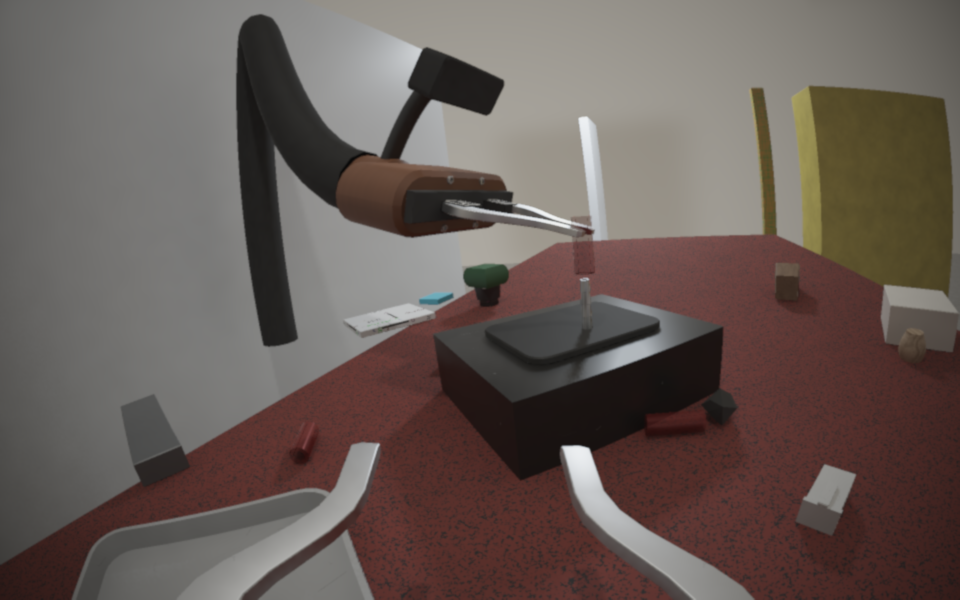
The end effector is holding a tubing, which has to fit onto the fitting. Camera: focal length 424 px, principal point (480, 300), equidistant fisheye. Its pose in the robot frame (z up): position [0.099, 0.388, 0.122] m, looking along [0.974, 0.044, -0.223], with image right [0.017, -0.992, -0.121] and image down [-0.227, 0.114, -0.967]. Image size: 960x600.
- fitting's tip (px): (584, 279)
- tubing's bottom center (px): (584, 273)
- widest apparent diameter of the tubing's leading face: 20 px
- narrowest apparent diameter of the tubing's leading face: 3 px
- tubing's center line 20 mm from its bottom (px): (582, 236)
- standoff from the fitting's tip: 0.43 cm
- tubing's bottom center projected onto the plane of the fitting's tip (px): (585, 280)
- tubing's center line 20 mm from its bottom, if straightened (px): (581, 236)
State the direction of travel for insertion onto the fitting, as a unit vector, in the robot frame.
[0.00, 0.00, -1.00]
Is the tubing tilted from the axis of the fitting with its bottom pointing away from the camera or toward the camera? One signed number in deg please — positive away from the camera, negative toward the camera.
-3
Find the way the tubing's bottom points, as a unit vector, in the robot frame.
[-0.04, 0.02, -1.00]
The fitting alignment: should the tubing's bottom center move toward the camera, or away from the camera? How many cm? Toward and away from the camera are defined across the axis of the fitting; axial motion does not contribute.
Hard to tell from this view: somewhere between 0.60 cm toward and 0.70 cm away. A closer look or another angle would help.
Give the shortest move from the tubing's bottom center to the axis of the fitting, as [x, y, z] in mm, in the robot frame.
[3.8, -0.3, 0.0]
